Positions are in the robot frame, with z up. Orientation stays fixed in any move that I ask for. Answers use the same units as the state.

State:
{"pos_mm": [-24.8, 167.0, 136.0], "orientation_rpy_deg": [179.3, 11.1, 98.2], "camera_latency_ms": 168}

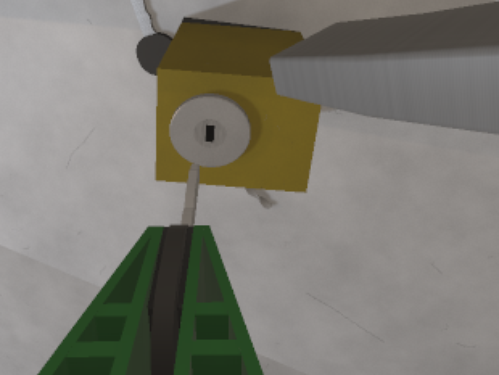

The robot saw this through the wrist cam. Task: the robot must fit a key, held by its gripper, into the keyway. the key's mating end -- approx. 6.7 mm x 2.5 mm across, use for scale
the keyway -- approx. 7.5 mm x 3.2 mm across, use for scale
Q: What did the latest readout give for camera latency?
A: 168 ms
